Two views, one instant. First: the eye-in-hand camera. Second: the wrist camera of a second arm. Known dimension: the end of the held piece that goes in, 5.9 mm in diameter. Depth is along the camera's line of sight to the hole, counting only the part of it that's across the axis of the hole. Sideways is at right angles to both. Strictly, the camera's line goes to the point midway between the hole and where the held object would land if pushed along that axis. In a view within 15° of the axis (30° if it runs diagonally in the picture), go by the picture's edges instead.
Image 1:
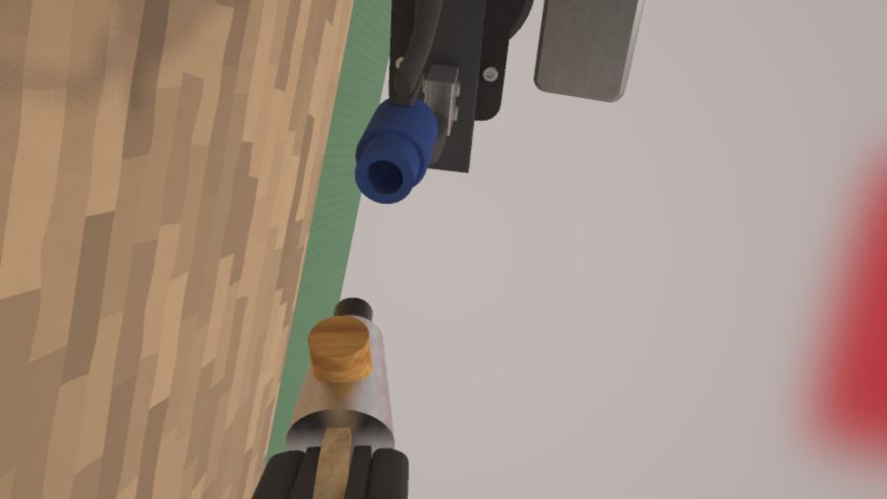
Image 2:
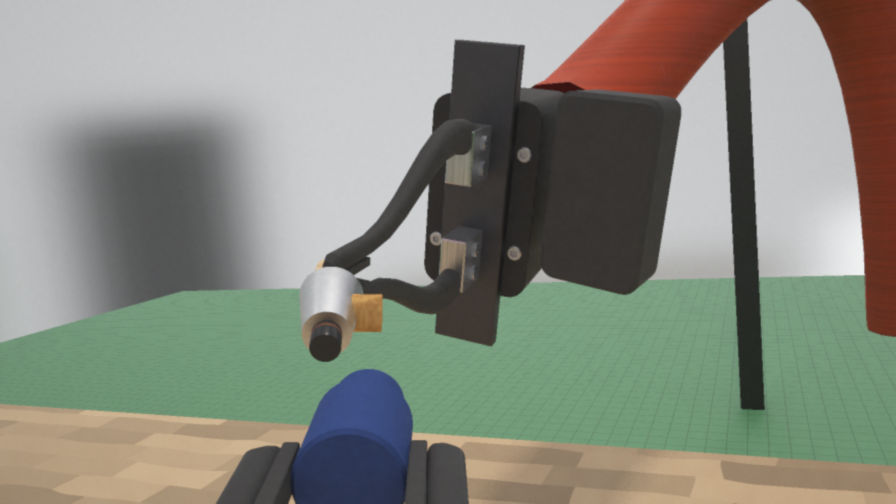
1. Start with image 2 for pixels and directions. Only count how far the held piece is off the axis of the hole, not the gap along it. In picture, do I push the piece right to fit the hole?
Yes
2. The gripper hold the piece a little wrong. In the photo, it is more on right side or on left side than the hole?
Left side
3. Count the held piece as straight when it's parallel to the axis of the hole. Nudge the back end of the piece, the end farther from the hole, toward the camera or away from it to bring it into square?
Away from it
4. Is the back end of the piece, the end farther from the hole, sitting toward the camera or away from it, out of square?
Toward the camera
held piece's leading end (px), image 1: [353, 311]
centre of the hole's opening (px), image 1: [384, 177]
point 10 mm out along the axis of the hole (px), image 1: [373, 204]
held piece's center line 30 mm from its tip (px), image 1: [336, 482]
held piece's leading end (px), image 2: [325, 348]
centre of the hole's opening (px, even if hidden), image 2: [368, 402]
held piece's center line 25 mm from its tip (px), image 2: [331, 295]
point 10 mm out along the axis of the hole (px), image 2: [374, 378]
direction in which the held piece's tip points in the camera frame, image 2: [0.11, 0.33, -0.94]
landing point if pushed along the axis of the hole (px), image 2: [298, 402]
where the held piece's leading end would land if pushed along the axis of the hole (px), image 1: [383, 228]
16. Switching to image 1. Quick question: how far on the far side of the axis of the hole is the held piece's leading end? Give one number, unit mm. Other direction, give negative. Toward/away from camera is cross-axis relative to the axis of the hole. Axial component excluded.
9.9
